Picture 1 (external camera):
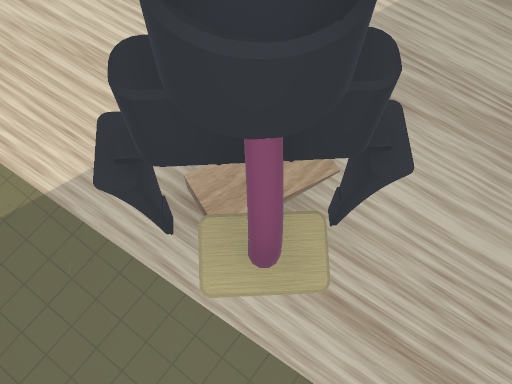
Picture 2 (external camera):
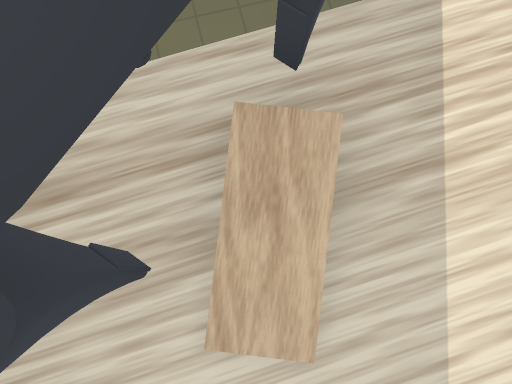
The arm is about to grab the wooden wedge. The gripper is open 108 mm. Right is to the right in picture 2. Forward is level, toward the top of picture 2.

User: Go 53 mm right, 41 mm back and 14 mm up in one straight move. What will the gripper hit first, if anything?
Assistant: Nothing
